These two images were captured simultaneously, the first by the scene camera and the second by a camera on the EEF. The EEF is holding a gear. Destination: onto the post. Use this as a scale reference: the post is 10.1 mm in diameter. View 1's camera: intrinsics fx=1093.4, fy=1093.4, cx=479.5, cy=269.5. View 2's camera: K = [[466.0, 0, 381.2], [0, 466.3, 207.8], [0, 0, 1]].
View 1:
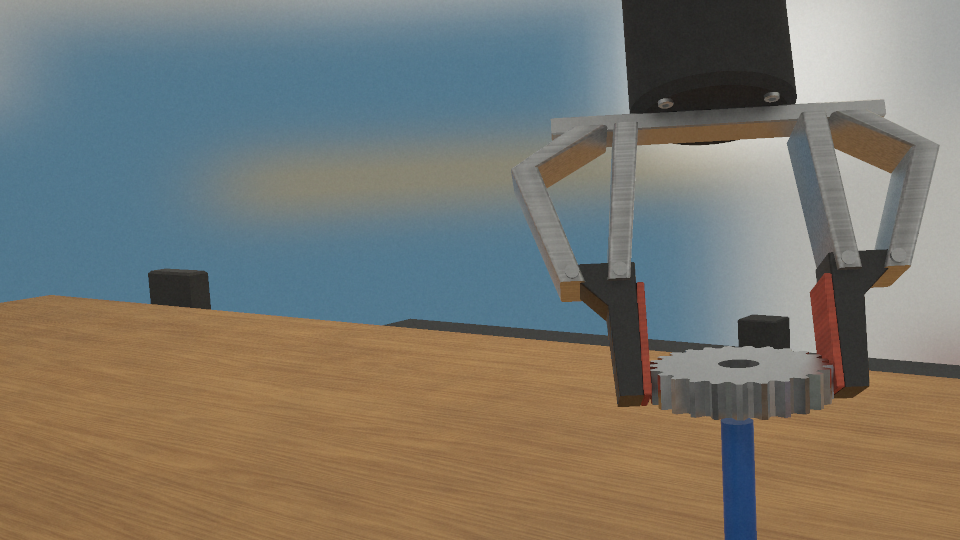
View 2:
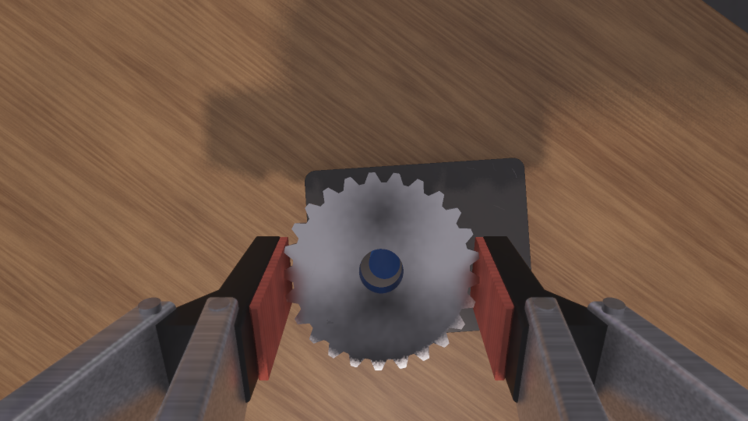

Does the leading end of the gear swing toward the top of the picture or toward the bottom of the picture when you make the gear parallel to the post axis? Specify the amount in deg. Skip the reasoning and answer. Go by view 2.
0°
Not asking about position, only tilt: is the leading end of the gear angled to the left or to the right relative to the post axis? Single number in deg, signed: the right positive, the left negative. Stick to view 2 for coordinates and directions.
0
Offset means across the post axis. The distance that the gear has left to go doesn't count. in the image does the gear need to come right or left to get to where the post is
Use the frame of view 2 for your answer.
right
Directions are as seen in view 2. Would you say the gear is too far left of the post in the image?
Yes
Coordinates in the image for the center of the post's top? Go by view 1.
(737, 420)
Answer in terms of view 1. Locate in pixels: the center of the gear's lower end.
(739, 397)
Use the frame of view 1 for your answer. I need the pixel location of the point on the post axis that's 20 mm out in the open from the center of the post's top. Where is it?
(735, 357)
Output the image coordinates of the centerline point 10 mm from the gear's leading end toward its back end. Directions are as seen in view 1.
(738, 365)
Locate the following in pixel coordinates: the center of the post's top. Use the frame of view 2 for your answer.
(384, 263)
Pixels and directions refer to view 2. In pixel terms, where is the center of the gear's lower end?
(381, 266)
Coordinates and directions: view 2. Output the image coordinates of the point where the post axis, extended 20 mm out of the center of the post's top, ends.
(384, 271)
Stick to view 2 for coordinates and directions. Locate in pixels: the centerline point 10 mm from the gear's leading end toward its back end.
(381, 270)
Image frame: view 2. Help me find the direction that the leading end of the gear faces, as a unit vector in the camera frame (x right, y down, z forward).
[0.00, 0.01, 1.00]
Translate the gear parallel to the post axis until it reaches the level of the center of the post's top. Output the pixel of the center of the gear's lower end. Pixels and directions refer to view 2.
(381, 263)
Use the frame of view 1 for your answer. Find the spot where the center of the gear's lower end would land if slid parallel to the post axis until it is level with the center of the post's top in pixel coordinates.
(740, 420)
